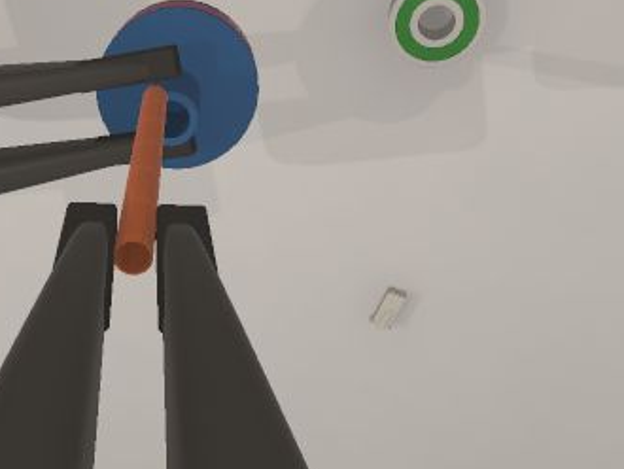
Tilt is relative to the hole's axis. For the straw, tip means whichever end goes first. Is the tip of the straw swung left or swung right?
It's swung left.
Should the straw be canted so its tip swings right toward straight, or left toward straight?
Right
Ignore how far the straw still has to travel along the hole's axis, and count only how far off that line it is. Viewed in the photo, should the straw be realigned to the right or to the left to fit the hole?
Right
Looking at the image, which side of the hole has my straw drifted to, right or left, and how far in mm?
Left, 6 mm
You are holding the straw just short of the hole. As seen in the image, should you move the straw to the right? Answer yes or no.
Yes
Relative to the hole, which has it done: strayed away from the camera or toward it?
toward
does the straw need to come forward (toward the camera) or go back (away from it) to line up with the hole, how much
back, 7 mm
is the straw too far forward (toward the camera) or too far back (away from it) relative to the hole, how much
too far forward, 7 mm
